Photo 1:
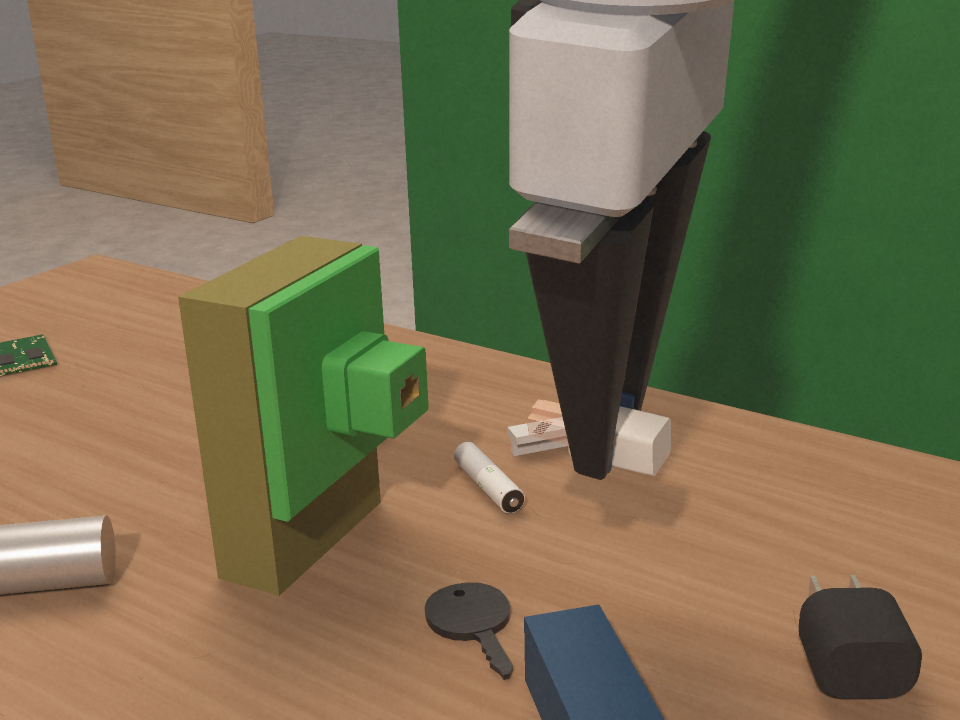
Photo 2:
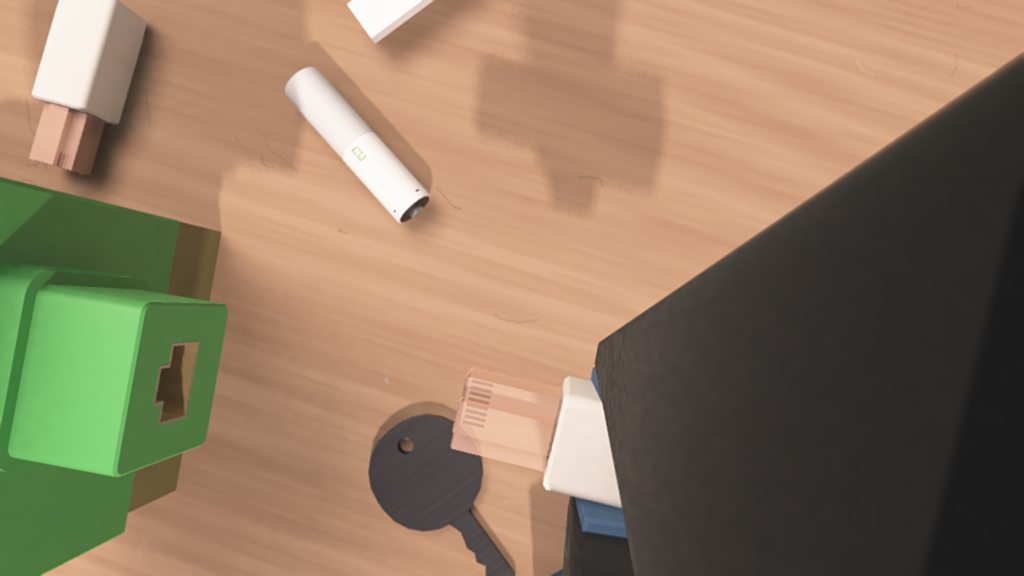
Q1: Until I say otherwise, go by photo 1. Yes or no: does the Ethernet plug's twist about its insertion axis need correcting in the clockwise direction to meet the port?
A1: Yes

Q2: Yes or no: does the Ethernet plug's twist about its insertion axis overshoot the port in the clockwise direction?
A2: No

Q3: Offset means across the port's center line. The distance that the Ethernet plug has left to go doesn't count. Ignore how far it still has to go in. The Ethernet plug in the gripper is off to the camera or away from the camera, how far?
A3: Away from the camera, 4.2 mm.

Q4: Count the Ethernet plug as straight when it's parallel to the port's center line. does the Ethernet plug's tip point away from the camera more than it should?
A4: yes

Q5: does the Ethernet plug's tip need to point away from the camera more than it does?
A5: no

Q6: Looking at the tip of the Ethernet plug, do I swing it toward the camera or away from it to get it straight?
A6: Toward

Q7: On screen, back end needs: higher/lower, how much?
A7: Higher, 2°

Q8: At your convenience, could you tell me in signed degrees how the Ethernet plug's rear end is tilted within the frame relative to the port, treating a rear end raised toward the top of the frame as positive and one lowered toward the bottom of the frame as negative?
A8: -2°
